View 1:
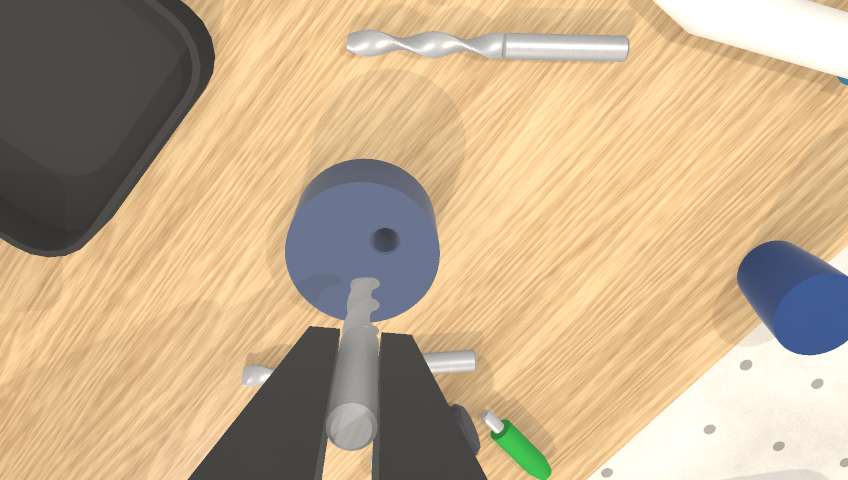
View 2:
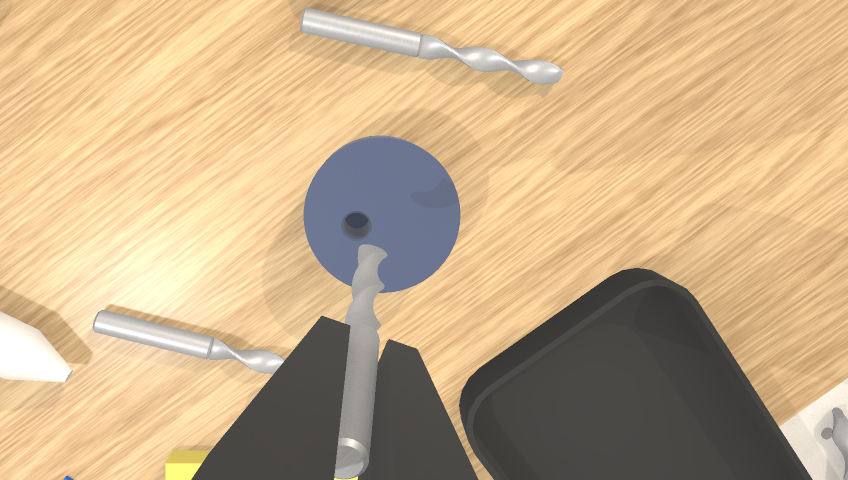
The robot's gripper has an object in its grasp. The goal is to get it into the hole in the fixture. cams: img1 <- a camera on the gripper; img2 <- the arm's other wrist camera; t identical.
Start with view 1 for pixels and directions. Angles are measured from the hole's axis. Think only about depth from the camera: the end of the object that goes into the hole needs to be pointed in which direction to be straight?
Toward the camera
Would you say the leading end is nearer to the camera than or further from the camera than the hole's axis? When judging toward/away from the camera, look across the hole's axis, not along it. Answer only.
nearer
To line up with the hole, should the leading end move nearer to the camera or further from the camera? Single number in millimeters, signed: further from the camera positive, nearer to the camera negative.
1
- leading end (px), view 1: [365, 283]
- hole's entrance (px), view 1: [385, 240]
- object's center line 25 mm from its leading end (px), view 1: [363, 307]
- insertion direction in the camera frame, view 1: [-0.04, -0.39, 0.92]
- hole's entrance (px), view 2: [356, 226]
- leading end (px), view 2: [373, 251]
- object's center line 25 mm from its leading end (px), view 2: [368, 286]
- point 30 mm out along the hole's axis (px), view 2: [355, 240]
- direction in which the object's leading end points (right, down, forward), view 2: [-0.01, -0.36, 0.93]
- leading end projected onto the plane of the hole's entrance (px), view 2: [371, 232]
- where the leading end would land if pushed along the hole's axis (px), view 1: [368, 238]
